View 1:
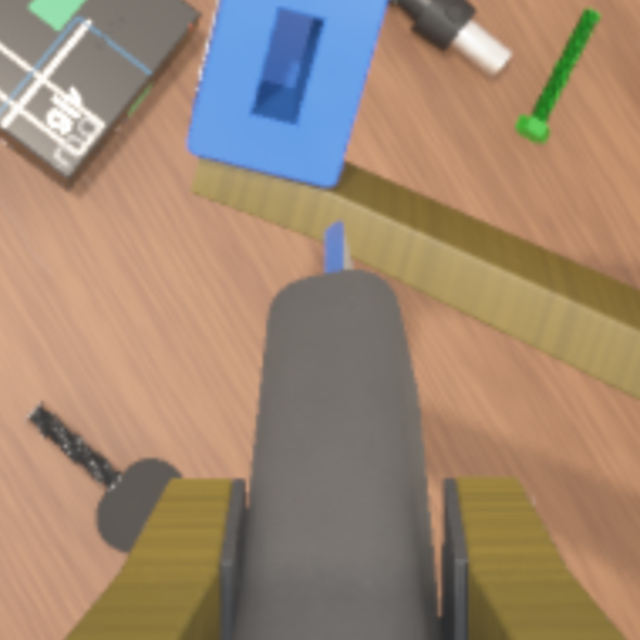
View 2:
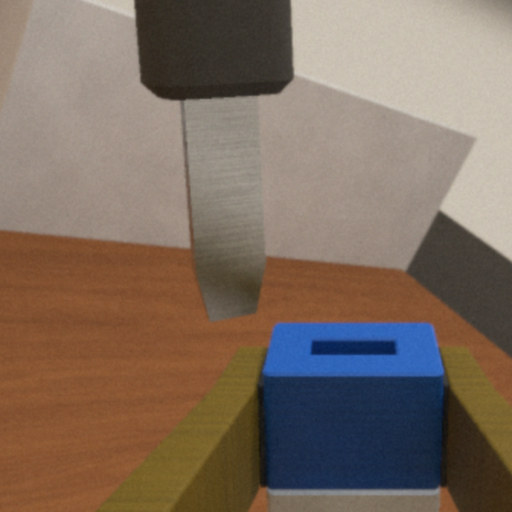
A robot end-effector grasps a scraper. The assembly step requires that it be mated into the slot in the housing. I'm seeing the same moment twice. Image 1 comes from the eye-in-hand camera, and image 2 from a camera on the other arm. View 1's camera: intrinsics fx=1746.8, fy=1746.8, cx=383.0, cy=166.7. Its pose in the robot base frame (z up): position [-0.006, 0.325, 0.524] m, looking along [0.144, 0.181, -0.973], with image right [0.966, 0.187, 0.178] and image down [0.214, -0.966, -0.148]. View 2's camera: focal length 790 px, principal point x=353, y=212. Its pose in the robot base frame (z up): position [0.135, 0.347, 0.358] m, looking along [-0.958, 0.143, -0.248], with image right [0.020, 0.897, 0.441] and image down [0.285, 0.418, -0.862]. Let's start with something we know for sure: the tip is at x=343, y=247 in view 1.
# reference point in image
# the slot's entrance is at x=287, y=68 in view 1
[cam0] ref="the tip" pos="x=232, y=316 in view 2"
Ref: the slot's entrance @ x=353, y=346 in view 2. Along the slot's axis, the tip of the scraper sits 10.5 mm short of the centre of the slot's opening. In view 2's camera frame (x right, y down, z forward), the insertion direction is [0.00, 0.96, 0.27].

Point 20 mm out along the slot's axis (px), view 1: x=289, y=108
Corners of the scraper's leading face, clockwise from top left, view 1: x=333, y=221, x=342, y=220, x=354, y=273, x=345, y=274
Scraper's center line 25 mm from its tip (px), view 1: x=344, y=323
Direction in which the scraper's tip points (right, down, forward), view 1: [-0.02, -0.30, 0.95]
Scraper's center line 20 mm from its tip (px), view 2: x=224, y=187
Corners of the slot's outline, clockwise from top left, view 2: x=311, y=338, x=394, y=338, x=396, y=353, x=309, y=353
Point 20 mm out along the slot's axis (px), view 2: x=353, y=233
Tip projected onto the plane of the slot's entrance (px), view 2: x=235, y=379
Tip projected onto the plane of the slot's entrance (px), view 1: x=340, y=221

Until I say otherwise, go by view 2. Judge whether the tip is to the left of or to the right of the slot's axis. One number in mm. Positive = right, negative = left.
-19

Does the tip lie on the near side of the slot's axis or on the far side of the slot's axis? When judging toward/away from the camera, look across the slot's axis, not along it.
Near side

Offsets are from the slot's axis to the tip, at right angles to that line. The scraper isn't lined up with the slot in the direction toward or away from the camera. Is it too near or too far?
Too near

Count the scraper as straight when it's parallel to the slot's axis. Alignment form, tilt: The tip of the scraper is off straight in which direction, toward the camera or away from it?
The tip is off straight by 2.0° toward the camera.

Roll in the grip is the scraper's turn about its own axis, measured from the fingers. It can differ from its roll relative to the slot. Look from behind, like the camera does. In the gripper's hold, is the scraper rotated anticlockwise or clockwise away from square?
It's rotated anticlockwise by 11.8 degrees.

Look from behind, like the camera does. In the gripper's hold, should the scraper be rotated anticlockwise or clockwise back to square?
It should be rotated clockwise by 11.8 degrees.

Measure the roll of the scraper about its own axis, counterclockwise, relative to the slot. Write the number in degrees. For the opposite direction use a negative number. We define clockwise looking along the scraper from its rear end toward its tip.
27.0

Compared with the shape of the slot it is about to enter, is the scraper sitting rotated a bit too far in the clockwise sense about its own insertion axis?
No

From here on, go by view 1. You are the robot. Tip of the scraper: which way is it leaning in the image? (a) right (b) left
a

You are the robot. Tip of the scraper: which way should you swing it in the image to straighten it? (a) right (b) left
b

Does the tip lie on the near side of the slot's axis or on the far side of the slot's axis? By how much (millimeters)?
21 mm to the far side

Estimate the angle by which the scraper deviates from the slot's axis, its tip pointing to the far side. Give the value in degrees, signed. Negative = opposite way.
-0.5

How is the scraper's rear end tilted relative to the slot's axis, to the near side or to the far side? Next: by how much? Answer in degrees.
0.5° to the far side
